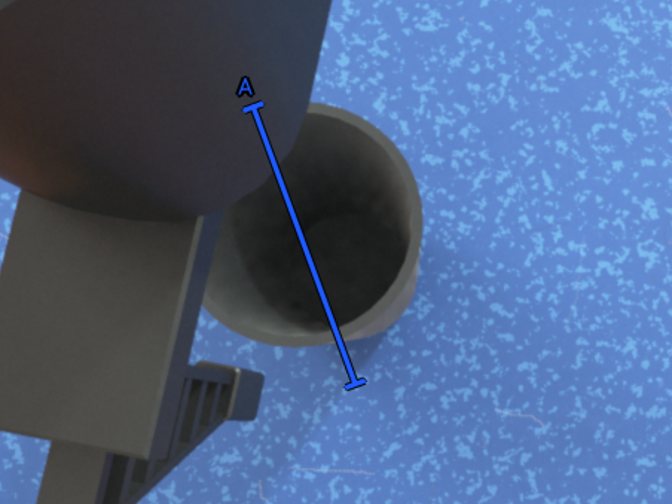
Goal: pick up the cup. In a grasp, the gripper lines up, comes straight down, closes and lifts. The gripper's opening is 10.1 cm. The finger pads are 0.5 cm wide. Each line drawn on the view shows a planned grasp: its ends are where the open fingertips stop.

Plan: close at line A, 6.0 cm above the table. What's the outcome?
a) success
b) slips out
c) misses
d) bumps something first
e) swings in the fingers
a
